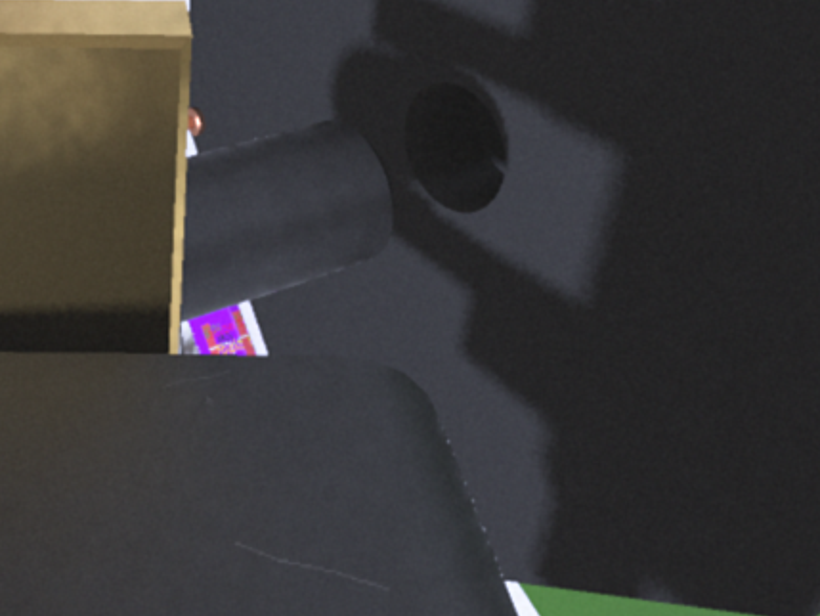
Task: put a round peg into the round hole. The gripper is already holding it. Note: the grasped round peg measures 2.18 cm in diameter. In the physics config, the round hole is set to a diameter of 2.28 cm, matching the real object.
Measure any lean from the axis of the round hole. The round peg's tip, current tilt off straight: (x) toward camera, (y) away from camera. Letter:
x

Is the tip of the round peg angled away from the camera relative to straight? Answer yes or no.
no

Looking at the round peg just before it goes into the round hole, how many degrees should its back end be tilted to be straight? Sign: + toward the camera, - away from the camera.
+3°

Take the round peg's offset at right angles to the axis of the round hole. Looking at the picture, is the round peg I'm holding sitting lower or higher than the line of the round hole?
lower

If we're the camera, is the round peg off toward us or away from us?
toward us

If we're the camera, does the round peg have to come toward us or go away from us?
away from us

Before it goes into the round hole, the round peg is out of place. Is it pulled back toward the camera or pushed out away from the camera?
Pulled back
